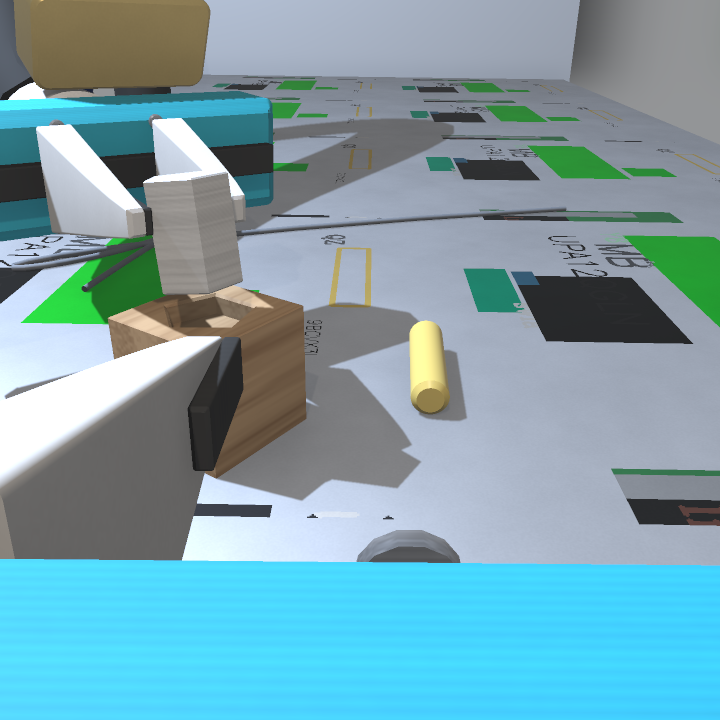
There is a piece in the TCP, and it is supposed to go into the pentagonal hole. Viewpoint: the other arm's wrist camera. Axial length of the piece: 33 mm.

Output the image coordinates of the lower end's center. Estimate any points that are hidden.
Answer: (201, 285)

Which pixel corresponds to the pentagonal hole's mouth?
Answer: (207, 310)

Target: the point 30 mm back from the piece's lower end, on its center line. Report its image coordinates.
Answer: (185, 185)

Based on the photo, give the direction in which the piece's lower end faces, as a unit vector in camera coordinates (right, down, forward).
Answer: [0.08, 0.94, 0.34]

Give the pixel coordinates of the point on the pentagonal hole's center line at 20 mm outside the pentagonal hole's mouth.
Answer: (202, 250)

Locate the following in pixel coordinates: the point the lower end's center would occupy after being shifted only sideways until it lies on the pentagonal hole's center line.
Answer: (205, 279)

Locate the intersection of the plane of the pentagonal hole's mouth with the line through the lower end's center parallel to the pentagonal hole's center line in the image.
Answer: (204, 317)

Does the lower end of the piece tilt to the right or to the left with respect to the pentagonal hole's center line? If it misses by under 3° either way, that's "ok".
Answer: Right

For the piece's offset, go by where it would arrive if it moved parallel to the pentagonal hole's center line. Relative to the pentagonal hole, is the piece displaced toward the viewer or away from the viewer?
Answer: Toward the viewer

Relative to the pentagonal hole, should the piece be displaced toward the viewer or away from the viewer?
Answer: Away from the viewer

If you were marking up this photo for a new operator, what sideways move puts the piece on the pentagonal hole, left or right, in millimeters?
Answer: Right, 1 mm

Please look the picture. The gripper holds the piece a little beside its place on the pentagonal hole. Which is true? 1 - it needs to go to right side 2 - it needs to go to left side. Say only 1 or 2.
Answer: 1

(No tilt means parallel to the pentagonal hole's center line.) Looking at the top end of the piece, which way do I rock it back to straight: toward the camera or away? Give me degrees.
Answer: Toward the camera, 7.6°

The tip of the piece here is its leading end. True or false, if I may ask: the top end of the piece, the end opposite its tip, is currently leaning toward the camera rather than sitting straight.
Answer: False

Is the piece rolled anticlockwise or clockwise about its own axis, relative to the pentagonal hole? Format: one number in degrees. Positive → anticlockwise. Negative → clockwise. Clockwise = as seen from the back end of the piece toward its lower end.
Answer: -15.1

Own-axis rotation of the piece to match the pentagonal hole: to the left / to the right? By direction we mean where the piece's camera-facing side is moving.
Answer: Right
